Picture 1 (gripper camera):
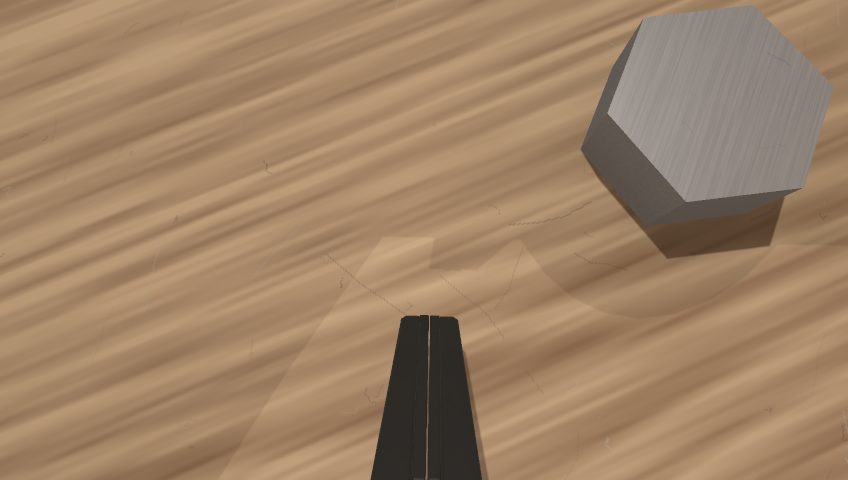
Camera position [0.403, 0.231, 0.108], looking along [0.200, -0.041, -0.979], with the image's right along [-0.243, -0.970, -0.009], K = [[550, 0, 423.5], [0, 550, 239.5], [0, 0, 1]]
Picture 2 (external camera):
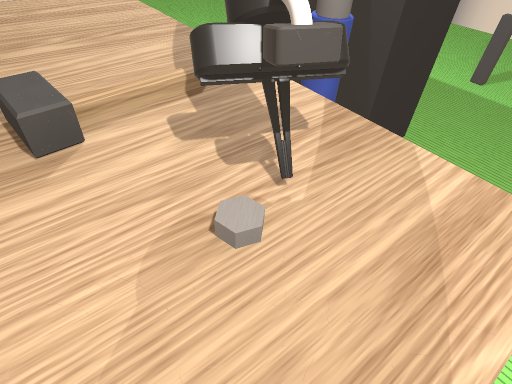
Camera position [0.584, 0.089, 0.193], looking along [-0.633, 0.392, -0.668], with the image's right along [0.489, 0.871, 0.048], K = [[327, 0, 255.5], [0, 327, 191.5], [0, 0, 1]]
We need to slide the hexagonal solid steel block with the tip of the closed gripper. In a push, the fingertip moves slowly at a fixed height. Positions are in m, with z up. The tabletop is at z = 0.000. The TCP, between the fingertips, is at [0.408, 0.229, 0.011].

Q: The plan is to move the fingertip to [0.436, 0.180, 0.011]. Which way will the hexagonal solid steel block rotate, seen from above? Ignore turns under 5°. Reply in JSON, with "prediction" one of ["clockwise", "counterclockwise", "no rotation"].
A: {"prediction": "clockwise"}

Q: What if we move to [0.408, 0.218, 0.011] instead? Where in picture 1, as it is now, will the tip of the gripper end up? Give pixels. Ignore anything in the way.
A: [492, 308]

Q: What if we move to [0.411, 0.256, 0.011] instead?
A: [274, 343]

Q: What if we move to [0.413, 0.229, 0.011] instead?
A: [422, 295]

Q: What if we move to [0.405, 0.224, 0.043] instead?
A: [479, 319]
